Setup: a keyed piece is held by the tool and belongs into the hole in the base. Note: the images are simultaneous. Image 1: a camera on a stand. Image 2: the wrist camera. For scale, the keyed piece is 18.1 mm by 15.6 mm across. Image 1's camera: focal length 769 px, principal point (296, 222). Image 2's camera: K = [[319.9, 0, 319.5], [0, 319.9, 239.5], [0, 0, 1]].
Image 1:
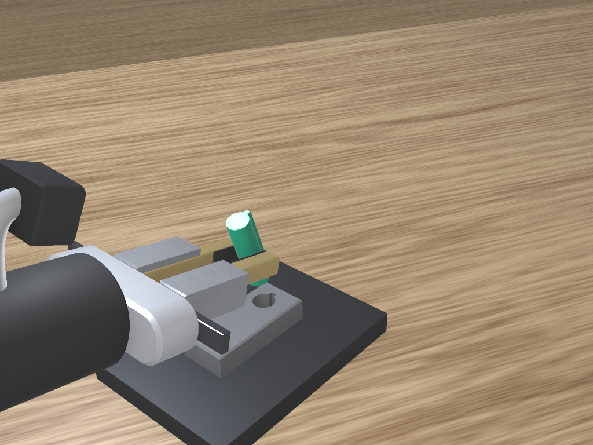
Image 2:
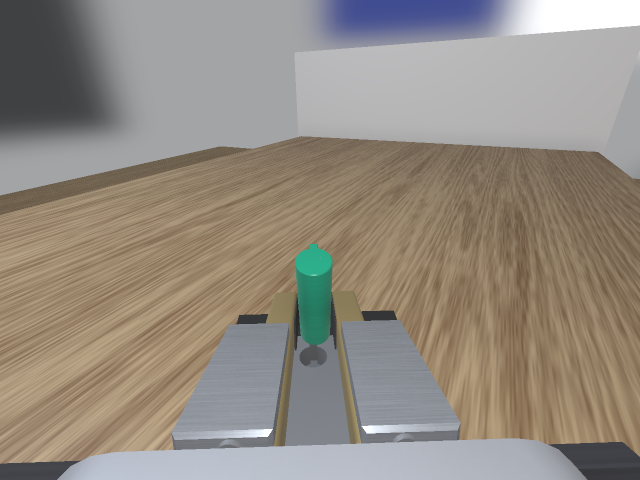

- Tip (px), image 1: (258, 277)
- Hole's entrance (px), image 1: (263, 300)
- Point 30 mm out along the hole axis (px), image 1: (262, 264)
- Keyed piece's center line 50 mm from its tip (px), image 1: (239, 226)
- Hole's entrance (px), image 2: (313, 356)
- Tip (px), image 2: (315, 331)
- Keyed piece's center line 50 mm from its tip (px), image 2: (313, 268)
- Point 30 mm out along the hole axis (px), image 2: (311, 314)
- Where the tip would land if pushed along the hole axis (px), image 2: (316, 364)
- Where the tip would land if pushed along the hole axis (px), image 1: (260, 305)

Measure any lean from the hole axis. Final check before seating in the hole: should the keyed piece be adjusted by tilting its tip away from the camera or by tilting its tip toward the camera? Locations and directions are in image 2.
It should be adjusted by tilting its tip 17.6° toward the camera.

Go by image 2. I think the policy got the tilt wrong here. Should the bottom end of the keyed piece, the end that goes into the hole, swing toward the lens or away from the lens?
toward

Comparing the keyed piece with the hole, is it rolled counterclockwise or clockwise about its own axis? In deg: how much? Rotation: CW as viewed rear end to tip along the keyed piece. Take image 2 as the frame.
Counterclockwise, 0.4°

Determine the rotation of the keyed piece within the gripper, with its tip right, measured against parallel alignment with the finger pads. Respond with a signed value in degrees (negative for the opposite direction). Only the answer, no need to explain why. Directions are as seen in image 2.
0.0

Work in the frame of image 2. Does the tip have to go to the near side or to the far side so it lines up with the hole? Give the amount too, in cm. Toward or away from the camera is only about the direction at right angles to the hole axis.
Far side, 0.6 cm

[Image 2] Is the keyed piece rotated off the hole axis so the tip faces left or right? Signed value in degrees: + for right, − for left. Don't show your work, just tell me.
-0.3

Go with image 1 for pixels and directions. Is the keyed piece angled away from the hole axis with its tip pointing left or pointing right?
Right
